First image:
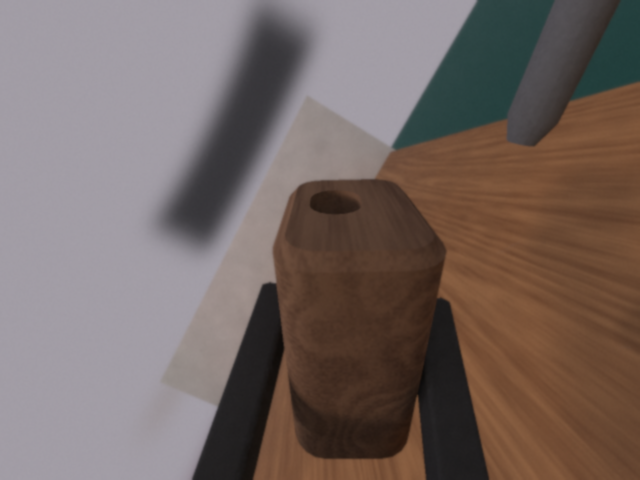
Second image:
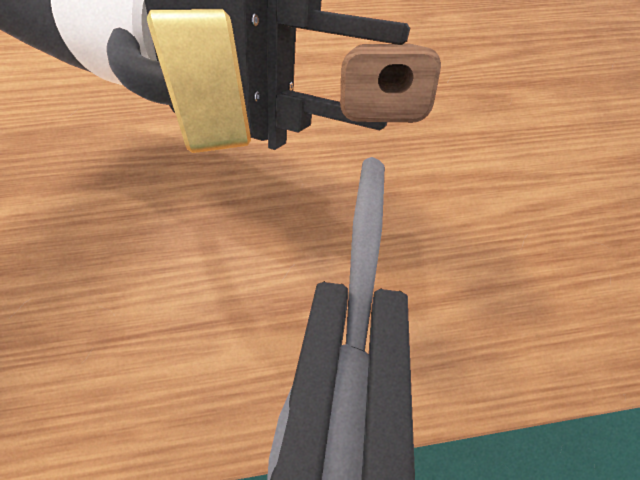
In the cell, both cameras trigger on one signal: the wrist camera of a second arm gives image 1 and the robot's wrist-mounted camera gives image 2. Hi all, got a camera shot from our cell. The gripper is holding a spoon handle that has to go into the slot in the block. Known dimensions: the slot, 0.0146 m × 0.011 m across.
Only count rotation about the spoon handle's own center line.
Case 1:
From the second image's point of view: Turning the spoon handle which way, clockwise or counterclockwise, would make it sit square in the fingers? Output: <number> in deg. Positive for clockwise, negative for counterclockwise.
-24.1
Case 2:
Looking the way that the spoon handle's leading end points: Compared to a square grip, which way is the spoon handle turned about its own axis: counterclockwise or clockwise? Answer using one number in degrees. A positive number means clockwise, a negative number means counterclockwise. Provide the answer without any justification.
+24.1
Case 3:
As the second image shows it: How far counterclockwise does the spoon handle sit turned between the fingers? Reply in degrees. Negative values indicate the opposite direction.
-24.1
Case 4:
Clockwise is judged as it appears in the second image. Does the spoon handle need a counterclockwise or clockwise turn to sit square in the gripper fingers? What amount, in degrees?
Counterclockwise, 24.1°
